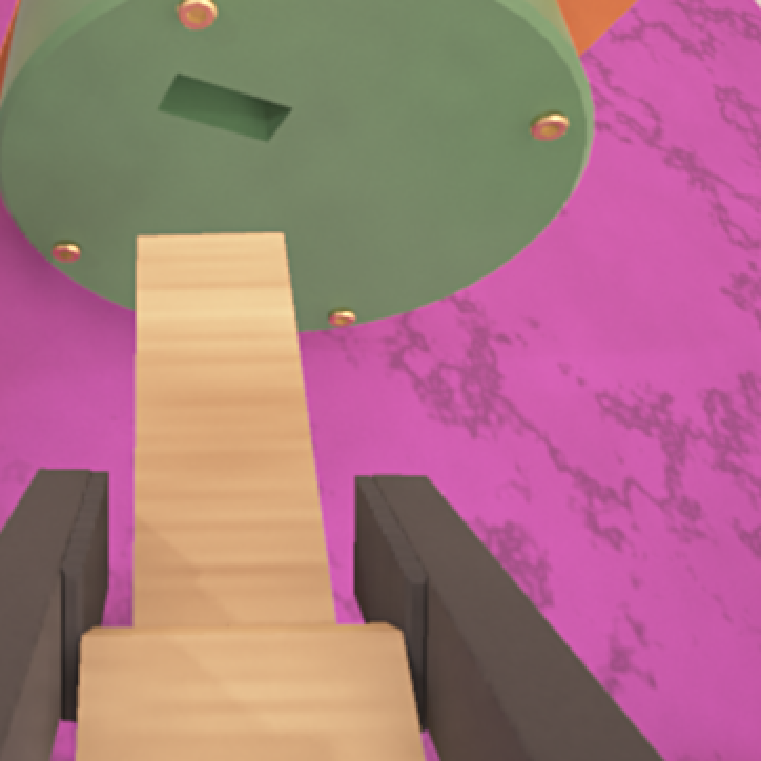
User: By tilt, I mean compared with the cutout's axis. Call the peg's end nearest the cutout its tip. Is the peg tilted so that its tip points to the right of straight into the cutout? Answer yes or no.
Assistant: no

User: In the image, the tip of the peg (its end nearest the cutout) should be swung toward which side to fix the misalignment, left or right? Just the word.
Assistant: right

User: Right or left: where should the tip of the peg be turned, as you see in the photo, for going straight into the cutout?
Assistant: right

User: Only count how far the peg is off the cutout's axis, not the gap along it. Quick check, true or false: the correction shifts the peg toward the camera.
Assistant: False

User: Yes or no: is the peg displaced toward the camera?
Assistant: Yes

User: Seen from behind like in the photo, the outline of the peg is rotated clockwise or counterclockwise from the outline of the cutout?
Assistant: counterclockwise

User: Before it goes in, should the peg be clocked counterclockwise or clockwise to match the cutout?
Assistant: clockwise

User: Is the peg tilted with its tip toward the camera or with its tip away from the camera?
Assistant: It's tilted 4° with its tip away from the camera.

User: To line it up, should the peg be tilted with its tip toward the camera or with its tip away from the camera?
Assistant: Tilt it 4° with its tip toward the camera.

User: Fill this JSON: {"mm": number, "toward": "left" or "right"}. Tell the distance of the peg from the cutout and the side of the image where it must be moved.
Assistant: {"mm": 2.8, "toward": "right"}
